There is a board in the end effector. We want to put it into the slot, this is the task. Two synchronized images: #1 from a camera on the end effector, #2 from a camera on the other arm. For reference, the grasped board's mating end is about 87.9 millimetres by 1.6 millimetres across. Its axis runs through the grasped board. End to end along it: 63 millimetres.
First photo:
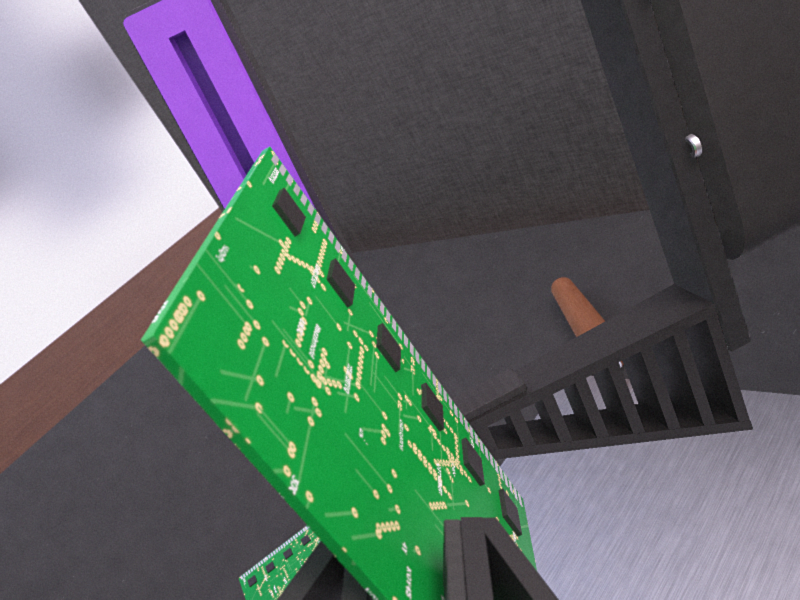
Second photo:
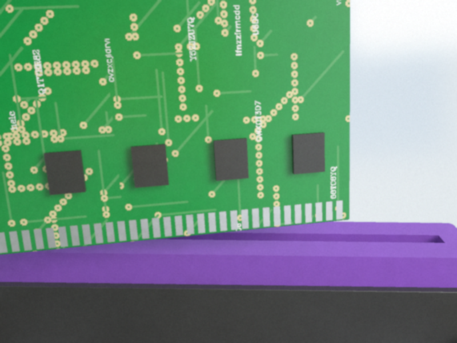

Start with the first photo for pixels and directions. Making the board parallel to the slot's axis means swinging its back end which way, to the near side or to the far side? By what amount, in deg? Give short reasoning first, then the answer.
If it were straight, the board would be seen about 24° from end-on
It's seen about 30° from end-on
Its back end leans 30 - 24 = 6° to the far side, so its leading end points to the near side
Answer: Near side, 6°
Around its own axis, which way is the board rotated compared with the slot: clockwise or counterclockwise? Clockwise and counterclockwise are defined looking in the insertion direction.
Counterclockwise
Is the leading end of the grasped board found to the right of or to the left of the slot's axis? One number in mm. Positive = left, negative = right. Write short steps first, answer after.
Leading end at (407, 344), slot at (300, 268)
Gap along the axis ≈ 5.6 mm
Pushed straight in, it lands at (403, 333)
Its miss has a component of 87.0 px right
Scale that way ≈ 5.31 px/mm
Offset = 87.0 / 5.31 = 16.4 mm
Answer: -16.4
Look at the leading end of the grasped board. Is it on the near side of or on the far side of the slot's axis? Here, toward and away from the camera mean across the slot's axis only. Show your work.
The first photo: leading end at (407, 344), slot at (300, 268)
The second photo: leading end at (112, 242), slot at (227, 236)
Let g be the gap along the axis, d the offset away from the first photo's camera, and s the offset to the right in the first photo
s ≈ 16.4 mm
In the first photo it looks 14.4 mm out along the axis: 0.28 g + 0.94 d - 0.2 s = 14.4
In the second photo it looks -1.3 mm out along the axis: 0.86 g + 0.12 d - 0.5 s = -1.3
Solving: g = 5.6 mm, d = 17.1 mm
Answer: Far side
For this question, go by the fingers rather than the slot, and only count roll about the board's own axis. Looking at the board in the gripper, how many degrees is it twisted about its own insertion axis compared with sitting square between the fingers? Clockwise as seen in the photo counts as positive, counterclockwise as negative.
-31°
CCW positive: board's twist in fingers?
+31°
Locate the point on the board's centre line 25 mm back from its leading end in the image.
(407, 425)
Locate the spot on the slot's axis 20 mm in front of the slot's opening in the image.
(301, 304)
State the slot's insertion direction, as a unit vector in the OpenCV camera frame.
[-0.13, -0.32, 0.94]
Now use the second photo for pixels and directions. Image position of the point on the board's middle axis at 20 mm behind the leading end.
(99, 130)
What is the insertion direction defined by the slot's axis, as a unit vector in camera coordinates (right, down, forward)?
[-0.01, 0.92, 0.38]
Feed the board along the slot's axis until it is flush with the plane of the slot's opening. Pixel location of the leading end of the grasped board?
(115, 268)
